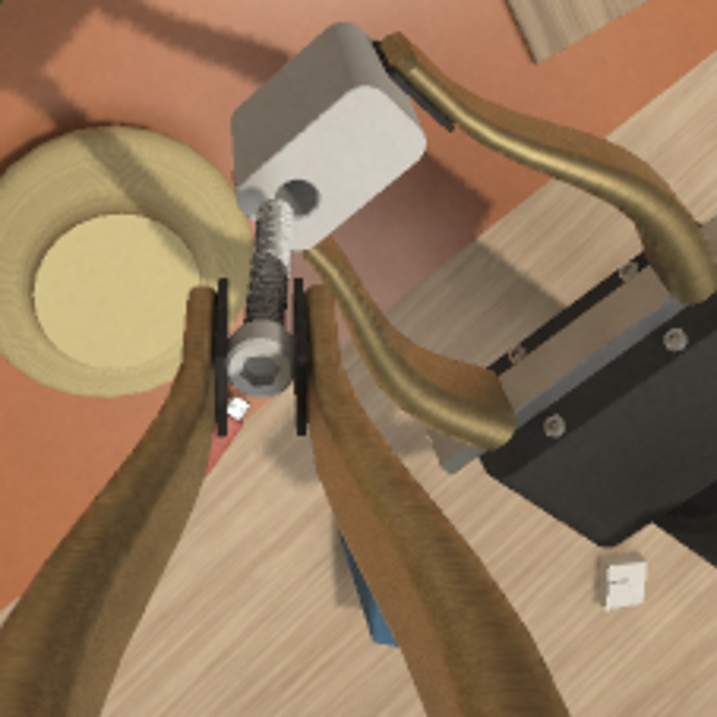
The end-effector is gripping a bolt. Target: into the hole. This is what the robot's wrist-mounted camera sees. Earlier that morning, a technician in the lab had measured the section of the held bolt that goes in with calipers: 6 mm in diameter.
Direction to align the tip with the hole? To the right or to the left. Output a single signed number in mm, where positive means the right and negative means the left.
4

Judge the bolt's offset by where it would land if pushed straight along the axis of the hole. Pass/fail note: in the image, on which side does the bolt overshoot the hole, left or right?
Left

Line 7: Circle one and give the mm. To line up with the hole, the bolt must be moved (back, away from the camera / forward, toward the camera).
Back, away from the camera, 2 mm

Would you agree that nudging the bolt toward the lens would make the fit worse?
Yes

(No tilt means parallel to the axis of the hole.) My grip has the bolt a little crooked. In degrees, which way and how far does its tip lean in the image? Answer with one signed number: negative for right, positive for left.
-6°

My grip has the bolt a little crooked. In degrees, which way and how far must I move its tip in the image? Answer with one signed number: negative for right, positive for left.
6°

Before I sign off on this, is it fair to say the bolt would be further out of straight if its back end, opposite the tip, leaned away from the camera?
No

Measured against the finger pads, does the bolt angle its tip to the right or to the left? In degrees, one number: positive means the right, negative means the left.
3

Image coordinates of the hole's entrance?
[296, 199]

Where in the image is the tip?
[275, 213]

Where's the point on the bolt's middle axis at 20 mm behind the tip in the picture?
[269, 275]

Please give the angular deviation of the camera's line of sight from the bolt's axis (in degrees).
28

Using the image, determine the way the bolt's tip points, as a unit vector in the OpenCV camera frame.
[0.04, -0.40, 0.92]

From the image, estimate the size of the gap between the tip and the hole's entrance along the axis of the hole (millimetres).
7

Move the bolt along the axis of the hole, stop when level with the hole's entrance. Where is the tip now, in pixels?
[272, 191]
